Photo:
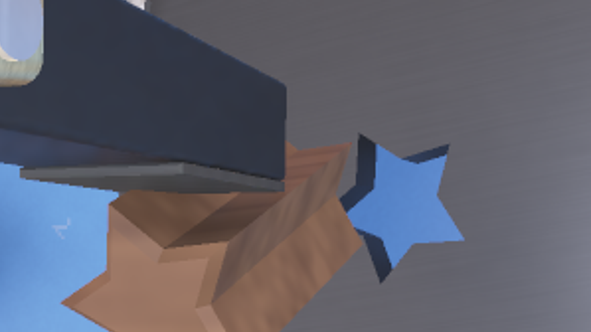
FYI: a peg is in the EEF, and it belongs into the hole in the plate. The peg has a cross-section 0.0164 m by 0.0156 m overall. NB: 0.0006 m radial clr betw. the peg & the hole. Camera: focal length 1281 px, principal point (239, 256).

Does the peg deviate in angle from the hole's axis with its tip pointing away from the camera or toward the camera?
Away
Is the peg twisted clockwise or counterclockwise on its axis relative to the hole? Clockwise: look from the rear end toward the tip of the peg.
Clockwise
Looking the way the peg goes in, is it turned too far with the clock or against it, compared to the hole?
With it
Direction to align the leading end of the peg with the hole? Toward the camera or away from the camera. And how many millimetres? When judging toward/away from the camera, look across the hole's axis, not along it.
Toward, 0.4 mm
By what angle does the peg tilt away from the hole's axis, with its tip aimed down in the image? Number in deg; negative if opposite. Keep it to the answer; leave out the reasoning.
-19
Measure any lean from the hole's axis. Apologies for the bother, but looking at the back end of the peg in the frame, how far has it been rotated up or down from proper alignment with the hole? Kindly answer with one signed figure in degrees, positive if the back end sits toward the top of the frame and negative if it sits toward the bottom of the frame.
-19°
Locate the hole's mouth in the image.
(393, 203)
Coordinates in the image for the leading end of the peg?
(293, 192)
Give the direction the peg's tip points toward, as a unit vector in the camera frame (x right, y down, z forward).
[0.38, -0.32, 0.87]
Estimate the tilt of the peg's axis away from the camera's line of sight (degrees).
26 degrees
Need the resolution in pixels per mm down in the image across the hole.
8.4
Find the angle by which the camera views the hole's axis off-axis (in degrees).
19 degrees
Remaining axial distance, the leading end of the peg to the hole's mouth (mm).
28.8 mm
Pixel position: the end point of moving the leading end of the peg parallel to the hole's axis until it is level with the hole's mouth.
(388, 209)
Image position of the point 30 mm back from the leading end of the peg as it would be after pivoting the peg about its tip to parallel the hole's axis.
(140, 165)
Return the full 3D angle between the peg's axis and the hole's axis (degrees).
20 degrees
